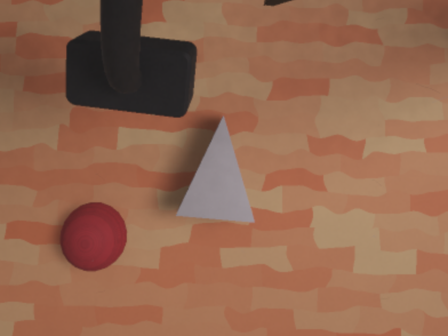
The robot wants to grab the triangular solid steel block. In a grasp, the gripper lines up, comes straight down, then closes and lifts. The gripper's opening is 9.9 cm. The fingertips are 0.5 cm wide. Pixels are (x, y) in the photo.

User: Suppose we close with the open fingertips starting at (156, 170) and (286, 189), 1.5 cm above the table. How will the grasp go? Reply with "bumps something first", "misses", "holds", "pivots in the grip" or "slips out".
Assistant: holds
